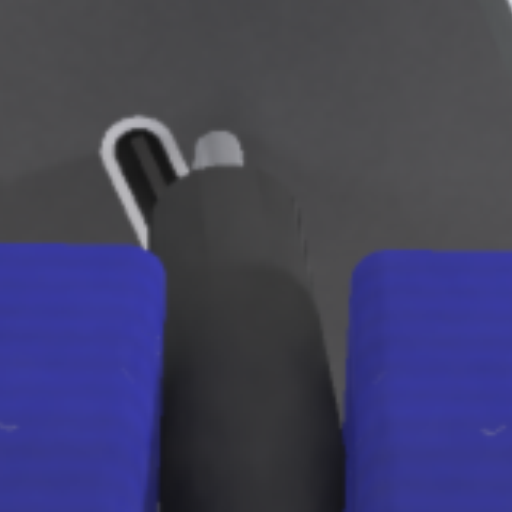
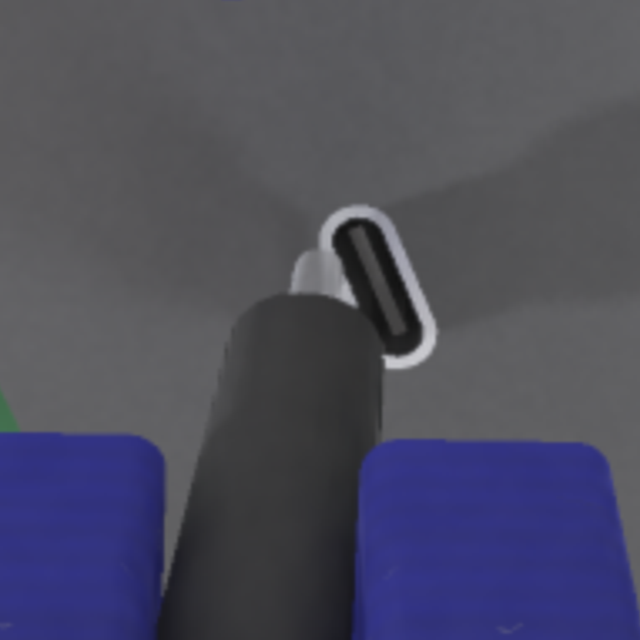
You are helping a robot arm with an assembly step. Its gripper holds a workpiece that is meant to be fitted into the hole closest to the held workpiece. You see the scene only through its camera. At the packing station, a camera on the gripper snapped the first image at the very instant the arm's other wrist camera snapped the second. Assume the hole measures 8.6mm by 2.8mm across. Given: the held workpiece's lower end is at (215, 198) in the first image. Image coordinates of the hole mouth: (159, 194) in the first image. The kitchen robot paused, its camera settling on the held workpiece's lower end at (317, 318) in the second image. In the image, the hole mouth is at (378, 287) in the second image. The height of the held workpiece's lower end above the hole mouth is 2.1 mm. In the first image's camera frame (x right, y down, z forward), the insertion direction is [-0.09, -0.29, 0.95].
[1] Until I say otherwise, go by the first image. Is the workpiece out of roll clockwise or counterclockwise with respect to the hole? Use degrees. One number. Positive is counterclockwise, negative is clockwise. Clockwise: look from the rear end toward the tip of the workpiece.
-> -24.0
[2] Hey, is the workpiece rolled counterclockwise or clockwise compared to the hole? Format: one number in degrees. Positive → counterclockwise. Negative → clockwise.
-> -24.0
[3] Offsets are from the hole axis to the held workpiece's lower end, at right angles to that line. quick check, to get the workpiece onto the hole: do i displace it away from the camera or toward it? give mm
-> away from the camera, 1.0 mm
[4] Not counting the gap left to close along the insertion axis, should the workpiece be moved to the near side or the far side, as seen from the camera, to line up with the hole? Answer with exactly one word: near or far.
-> far
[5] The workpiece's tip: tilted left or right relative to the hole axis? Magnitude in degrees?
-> left, 4.8°
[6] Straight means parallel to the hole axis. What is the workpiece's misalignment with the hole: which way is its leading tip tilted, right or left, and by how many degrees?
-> Left, 4.8 degrees
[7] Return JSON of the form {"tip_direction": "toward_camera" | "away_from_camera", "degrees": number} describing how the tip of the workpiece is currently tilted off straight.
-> {"tip_direction": "away_from_camera", "degrees": 2.7}
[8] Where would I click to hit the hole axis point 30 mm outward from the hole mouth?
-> (122, 501)
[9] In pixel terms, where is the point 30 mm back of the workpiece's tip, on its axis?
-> (252, 486)
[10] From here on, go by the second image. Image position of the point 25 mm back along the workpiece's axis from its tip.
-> (266, 587)
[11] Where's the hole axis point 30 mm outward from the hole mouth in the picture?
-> (392, 587)
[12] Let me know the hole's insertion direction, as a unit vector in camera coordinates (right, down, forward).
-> [-0.09, -0.29, 0.95]
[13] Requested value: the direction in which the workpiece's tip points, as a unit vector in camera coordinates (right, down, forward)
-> [-0.01, -0.33, 0.94]
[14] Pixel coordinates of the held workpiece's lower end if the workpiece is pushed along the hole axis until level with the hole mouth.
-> (317, 300)
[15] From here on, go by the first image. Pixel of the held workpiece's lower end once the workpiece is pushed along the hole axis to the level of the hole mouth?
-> (217, 181)
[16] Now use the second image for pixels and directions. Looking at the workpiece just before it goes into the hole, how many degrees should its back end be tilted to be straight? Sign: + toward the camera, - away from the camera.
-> +2.1°
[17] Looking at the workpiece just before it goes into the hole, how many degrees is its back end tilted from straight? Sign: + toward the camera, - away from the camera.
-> -2.1°
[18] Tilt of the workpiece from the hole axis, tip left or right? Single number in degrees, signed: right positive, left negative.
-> +5.1
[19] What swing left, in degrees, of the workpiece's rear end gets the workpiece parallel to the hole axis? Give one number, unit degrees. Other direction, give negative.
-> -5.1
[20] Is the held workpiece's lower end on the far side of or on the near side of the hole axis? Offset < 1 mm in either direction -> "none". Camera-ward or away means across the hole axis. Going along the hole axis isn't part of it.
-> none
